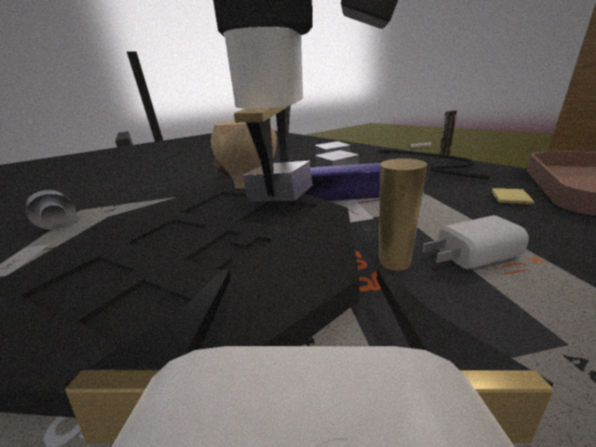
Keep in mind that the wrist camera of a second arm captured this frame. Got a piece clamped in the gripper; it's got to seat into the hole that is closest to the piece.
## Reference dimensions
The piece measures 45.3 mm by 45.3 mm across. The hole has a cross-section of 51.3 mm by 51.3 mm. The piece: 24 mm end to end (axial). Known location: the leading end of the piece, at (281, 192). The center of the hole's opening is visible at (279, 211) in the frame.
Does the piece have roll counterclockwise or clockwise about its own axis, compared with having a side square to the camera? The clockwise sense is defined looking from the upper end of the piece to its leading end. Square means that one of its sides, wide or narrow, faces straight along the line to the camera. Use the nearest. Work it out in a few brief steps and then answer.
Across its leading end, its midline runs from (260, 193) to (304, 192)
Square to the camera, that would run from (257, 196) to (305, 189)
So it's rolled about 27° clockwise
So: Clockwise

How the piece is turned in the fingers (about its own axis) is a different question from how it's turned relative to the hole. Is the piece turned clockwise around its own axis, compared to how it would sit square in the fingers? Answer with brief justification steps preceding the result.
Across its leading end, its midline runs from (260, 193) to (304, 192)
Square in the fingers, that would run from (258, 194) to (305, 191)
So it's rolled about 10° clockwise
So: Yes

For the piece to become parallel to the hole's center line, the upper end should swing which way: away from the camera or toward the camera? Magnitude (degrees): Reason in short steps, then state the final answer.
If it were straight, the piece would be seen about 71° from end-on
It's seen about 75° from end-on
Its upper end leans 75 - 71 = 4° away from the camera, so its leading end points toward the camera
So: Toward, 4°

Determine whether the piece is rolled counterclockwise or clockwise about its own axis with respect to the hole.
Counterclockwise

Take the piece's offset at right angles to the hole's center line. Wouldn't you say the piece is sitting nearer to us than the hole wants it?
No

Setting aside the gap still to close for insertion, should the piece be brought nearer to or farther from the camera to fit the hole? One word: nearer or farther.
nearer

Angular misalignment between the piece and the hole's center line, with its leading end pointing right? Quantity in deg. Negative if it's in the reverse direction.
+2

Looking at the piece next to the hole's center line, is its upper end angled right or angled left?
Left
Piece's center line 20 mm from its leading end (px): (278, 171)
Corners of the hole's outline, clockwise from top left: (238, 220), (271, 198), (318, 204), (290, 229)
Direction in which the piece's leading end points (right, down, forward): [0.13, 0.92, 0.38]
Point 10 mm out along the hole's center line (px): (278, 201)
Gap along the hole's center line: 11.0 mm
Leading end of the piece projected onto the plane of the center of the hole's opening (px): (282, 203)
